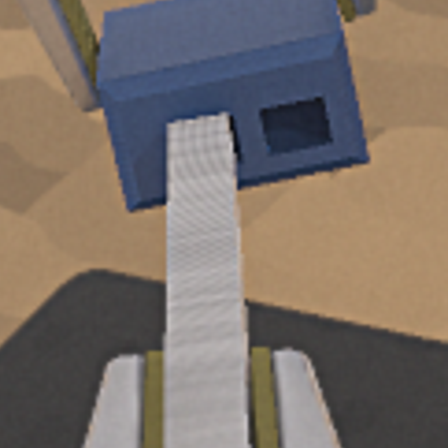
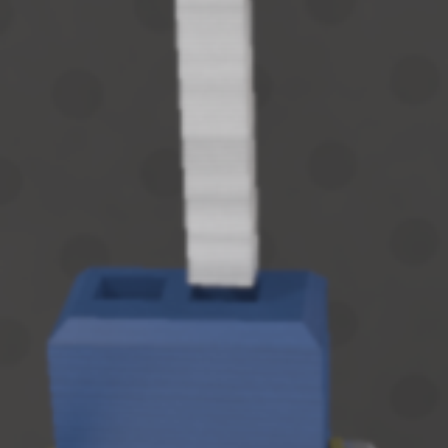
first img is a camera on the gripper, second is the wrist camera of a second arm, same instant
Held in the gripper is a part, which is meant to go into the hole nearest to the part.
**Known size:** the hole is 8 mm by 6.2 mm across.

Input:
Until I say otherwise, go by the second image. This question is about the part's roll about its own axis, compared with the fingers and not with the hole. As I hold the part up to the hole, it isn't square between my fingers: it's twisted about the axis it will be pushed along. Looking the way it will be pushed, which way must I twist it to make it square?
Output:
Clockwise
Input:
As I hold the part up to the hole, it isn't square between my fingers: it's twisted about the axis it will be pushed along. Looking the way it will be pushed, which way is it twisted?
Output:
Counterclockwise
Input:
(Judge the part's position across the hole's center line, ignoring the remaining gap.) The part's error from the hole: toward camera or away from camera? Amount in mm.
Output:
Toward camera, 2 mm.
